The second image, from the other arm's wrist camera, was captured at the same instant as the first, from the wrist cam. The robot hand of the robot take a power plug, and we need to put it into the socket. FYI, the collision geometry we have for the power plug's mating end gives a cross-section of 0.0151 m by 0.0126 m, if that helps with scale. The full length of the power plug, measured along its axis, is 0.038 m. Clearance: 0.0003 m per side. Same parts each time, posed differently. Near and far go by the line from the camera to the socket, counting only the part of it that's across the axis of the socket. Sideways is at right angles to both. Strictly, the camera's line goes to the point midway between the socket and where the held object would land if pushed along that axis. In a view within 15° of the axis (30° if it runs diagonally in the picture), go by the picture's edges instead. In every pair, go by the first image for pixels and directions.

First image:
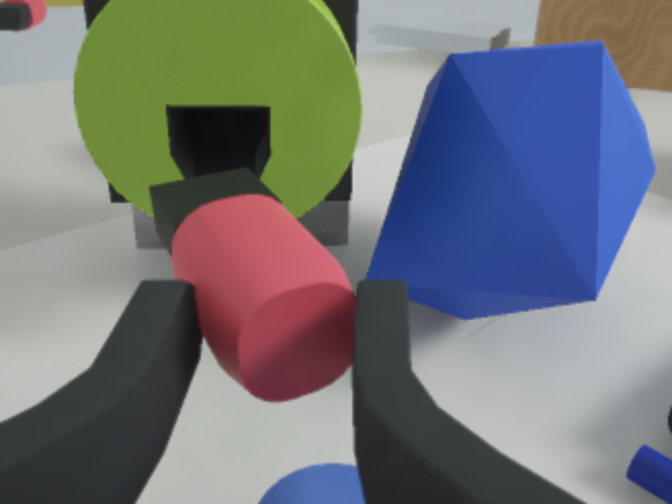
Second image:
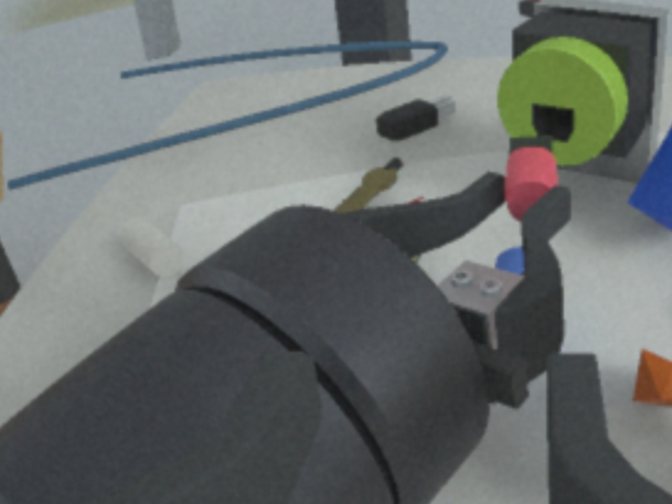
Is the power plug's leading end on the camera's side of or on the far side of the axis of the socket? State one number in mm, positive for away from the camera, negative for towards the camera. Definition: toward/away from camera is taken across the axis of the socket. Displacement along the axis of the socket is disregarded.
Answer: 4.9

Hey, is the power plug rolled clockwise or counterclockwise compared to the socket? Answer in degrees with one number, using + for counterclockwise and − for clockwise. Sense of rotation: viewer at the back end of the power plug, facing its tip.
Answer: 3
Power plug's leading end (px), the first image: (203, 213)
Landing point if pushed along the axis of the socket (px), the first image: (212, 171)

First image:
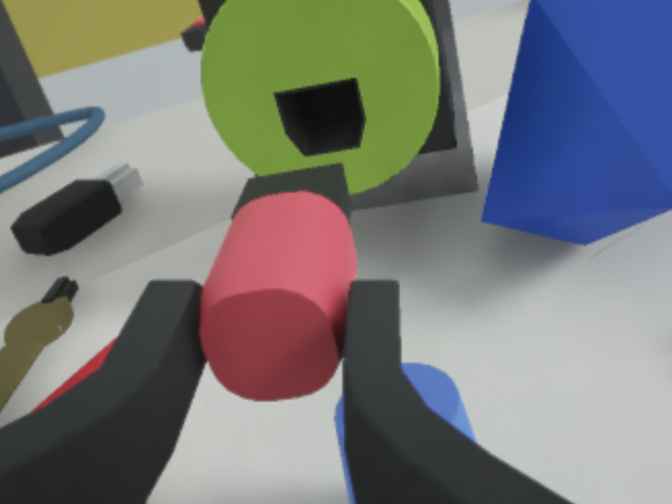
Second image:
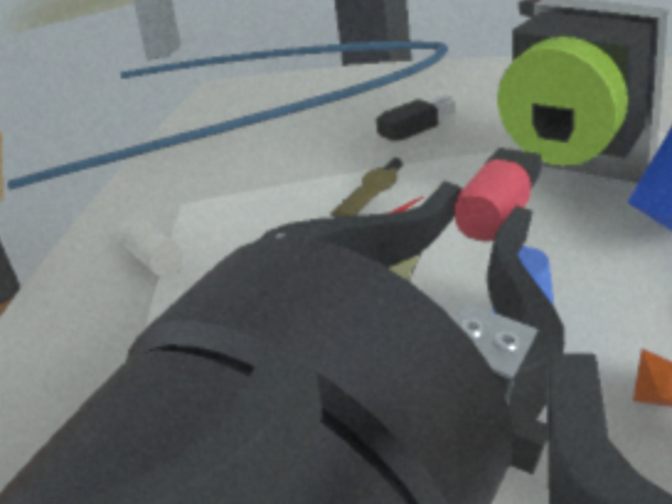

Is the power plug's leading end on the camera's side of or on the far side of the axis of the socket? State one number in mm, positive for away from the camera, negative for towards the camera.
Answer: 0.3

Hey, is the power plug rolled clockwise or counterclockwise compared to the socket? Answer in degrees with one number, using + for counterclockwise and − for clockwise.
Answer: -1

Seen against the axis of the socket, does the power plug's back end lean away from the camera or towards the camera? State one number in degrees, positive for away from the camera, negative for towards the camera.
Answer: -4
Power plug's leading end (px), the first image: (304, 205)
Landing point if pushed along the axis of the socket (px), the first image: (332, 124)

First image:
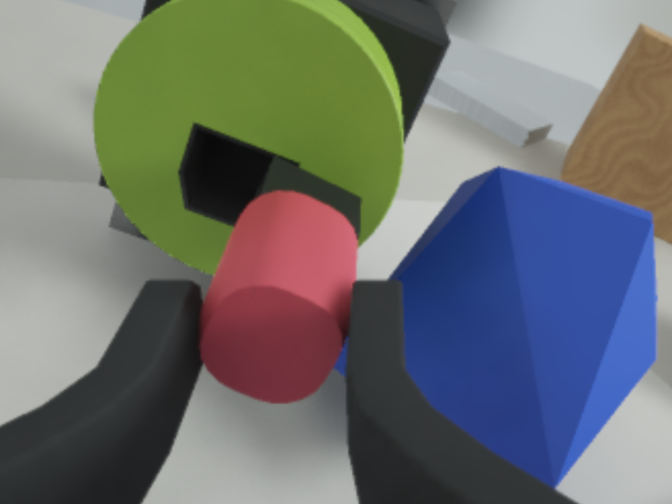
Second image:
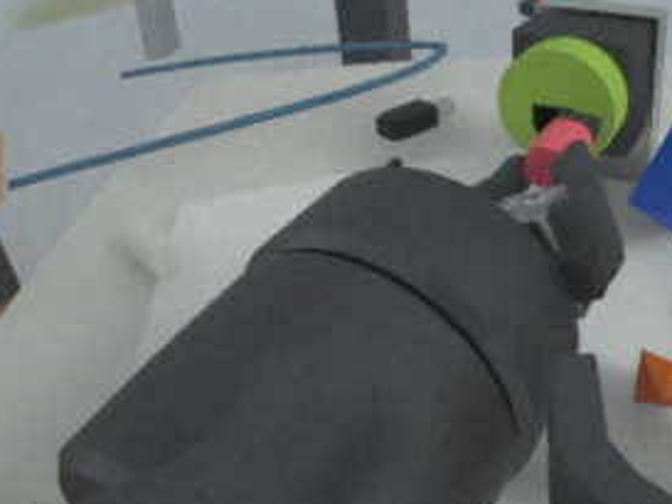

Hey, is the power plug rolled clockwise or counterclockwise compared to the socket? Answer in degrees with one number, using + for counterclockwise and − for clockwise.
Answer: -5

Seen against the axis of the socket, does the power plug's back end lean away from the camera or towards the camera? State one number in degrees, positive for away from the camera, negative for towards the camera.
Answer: -1
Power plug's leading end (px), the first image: (301, 208)
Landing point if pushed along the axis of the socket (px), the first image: (301, 207)

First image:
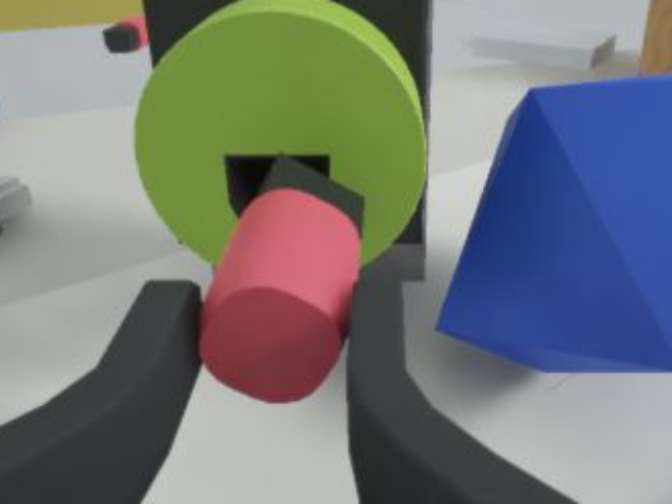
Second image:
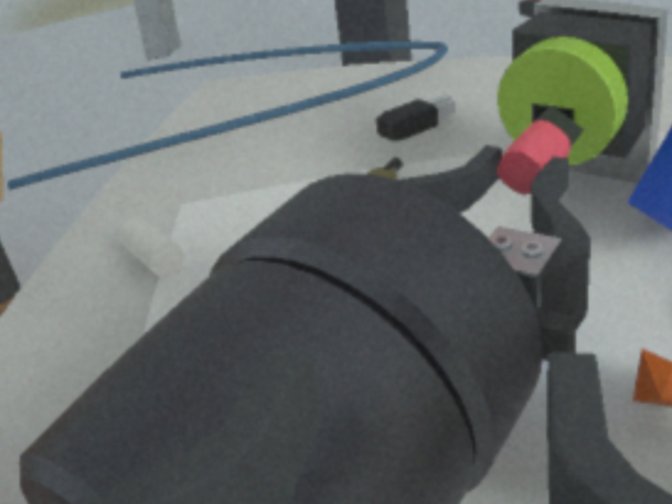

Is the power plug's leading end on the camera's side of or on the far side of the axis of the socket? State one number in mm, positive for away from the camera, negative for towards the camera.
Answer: -2.2

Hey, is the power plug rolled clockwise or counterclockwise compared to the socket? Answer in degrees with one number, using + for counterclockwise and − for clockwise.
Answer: -31

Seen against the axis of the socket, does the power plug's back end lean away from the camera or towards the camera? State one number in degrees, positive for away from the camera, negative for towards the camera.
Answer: 0
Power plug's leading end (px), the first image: (304, 205)
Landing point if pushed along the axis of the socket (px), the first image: (308, 191)

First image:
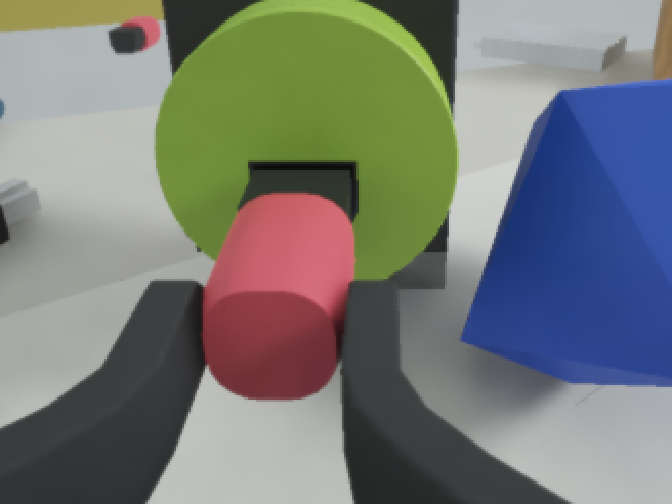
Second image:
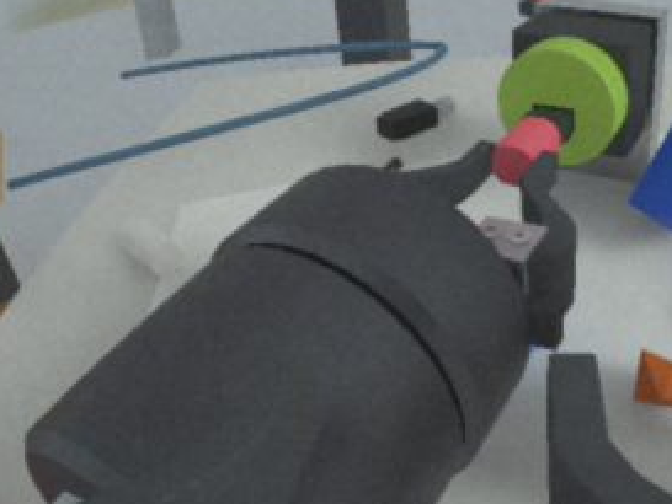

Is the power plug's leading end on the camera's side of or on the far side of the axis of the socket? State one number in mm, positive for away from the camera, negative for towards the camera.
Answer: 0.0

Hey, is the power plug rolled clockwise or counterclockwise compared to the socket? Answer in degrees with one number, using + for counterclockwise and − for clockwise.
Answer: 0

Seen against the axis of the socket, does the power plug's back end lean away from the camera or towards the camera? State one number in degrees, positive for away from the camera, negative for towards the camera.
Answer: 0
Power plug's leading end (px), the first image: (304, 205)
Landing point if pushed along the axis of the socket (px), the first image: (305, 203)

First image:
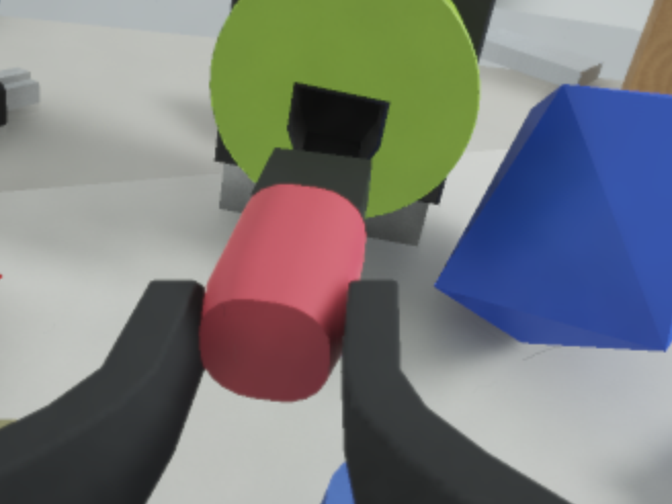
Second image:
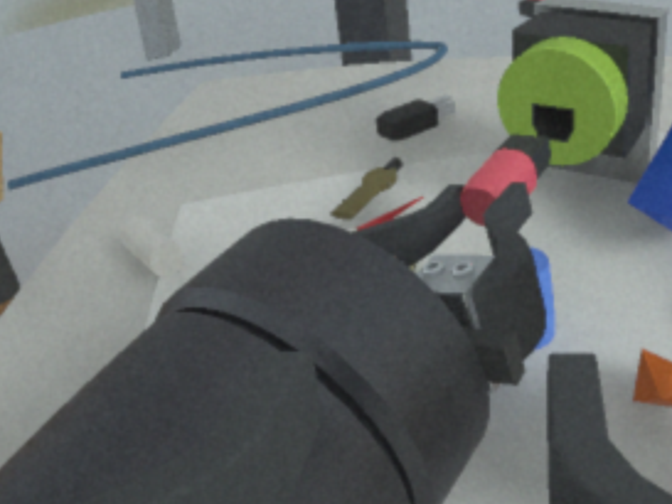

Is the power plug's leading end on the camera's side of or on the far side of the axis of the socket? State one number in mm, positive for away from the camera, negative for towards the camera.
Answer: 2.7

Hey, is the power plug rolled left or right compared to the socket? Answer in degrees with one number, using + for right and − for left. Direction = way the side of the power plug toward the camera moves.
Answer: -6

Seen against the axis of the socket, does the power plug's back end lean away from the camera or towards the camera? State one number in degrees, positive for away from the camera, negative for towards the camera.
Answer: 6
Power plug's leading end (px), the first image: (321, 188)
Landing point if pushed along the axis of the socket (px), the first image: (330, 144)
